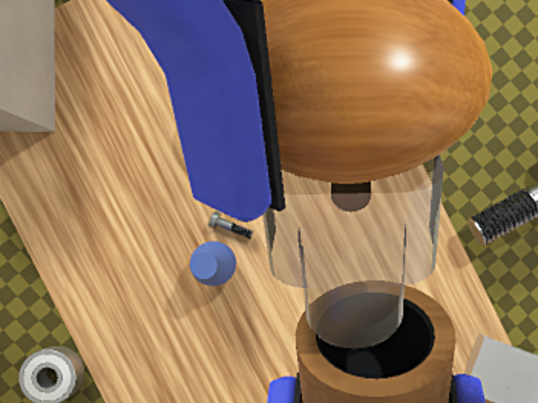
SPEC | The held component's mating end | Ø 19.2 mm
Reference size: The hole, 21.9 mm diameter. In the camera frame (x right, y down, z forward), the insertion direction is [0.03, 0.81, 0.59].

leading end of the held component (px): [354, 314]
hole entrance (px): [374, 331]
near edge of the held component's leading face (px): [354, 348]
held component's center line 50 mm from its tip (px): [347, 62]
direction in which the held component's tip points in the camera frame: [0.03, 0.81, 0.59]
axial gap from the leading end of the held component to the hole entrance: 2.4 mm
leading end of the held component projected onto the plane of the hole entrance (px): [354, 322]
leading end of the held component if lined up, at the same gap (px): [374, 323]
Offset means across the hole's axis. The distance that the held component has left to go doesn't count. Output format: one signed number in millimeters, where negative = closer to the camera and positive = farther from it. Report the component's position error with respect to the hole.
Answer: 2.6
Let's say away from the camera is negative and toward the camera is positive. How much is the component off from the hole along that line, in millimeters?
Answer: -2.6 mm
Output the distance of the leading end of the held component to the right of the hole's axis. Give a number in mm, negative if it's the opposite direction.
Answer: -4.0
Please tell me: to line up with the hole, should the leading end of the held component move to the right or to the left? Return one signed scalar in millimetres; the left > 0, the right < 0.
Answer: -4.0
